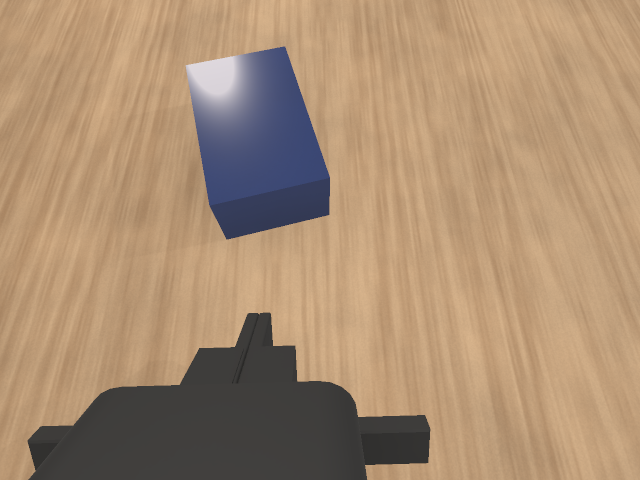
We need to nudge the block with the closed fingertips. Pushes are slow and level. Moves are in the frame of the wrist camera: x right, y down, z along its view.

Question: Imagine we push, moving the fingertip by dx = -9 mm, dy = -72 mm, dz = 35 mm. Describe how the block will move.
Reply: It slides along with almost no turn.

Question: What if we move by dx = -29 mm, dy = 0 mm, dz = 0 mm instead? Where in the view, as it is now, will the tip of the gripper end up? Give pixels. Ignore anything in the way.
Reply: (189, 338)

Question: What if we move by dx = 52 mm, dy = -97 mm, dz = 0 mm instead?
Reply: (391, 96)
